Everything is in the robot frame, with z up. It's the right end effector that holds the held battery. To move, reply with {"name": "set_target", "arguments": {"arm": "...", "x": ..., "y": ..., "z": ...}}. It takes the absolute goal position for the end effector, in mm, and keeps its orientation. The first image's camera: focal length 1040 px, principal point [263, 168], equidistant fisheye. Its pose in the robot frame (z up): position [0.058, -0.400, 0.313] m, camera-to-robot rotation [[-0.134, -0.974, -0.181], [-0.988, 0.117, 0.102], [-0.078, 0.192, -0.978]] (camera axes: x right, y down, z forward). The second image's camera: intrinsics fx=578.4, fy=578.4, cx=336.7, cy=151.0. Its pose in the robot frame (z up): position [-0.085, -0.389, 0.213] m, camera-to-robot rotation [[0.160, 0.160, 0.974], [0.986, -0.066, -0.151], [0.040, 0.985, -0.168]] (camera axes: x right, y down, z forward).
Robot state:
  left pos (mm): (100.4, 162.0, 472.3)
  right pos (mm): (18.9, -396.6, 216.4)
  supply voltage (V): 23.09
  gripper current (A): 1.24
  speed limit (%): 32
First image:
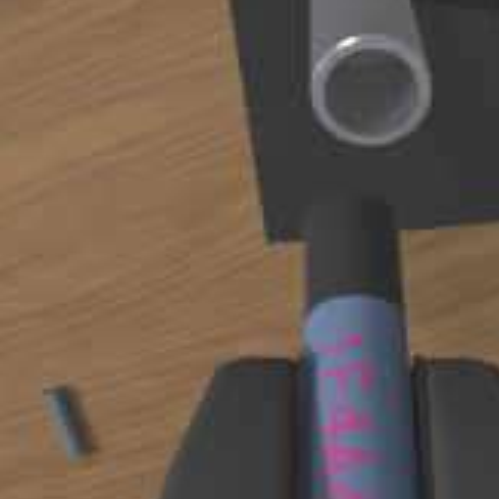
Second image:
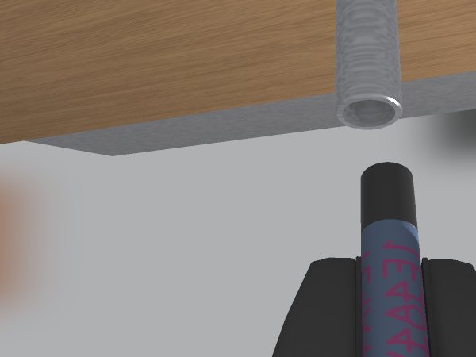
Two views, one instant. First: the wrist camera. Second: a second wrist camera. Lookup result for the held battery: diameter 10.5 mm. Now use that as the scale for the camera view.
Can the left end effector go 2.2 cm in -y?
{"name": "set_target", "arguments": {"arm": "left", "x": 100.4, "y": 140.0, "z": 472.3}}
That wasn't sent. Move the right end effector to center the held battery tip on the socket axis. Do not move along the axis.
{"name": "set_target", "arguments": {"arm": "right", "x": 25.3, "y": -400.6, "z": 218.5}}
